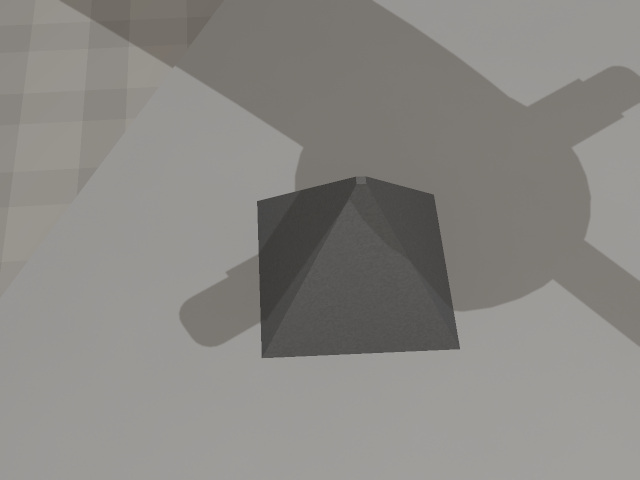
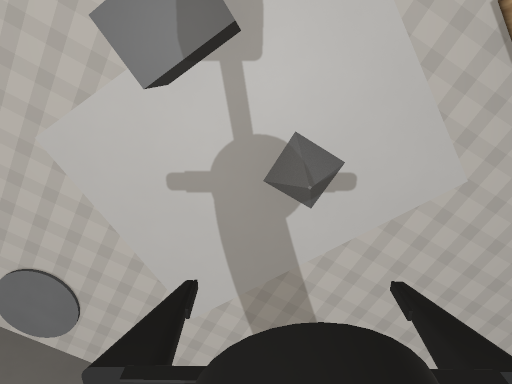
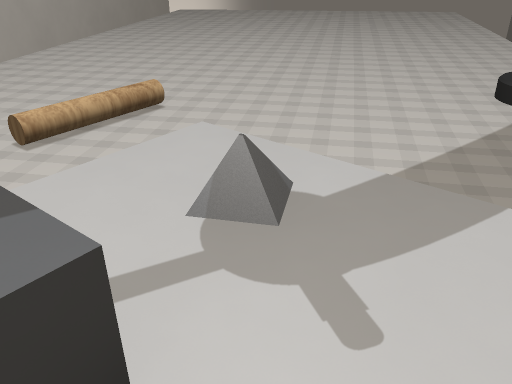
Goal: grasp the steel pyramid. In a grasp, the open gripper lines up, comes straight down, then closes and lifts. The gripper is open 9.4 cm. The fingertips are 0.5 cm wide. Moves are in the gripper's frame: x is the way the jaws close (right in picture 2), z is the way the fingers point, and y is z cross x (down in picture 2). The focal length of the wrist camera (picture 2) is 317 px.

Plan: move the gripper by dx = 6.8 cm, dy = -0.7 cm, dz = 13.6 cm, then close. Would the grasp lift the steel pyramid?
No.

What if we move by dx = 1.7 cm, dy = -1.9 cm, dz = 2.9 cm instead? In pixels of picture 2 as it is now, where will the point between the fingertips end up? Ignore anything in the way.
(321, 221)

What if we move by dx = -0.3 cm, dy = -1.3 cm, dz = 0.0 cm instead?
(287, 261)
